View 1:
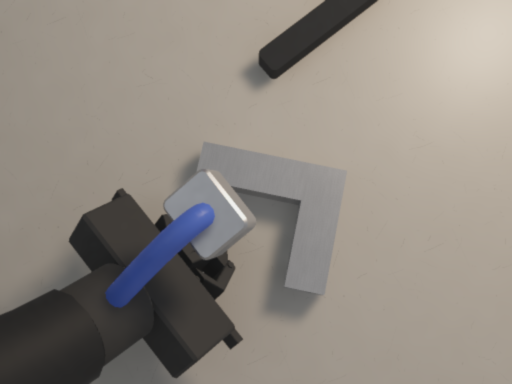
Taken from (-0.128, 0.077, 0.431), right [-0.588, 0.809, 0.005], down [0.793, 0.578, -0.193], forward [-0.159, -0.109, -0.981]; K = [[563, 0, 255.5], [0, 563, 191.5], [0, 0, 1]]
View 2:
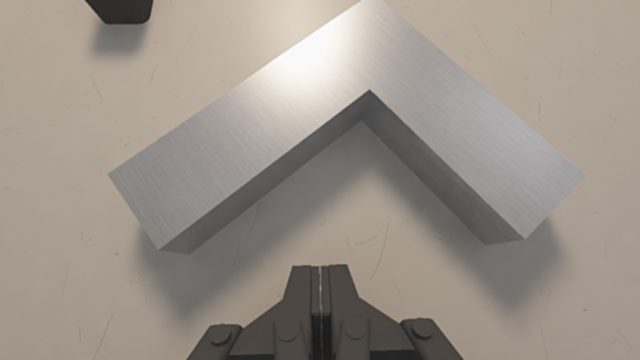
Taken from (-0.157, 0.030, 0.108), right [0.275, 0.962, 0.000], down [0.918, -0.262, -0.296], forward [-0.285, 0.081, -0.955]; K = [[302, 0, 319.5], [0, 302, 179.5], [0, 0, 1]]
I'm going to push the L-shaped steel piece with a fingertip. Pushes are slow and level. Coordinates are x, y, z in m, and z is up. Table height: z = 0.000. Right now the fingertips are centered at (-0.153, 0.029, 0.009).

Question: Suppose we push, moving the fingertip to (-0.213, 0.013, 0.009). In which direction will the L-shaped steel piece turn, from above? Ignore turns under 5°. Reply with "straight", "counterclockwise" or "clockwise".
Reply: clockwise
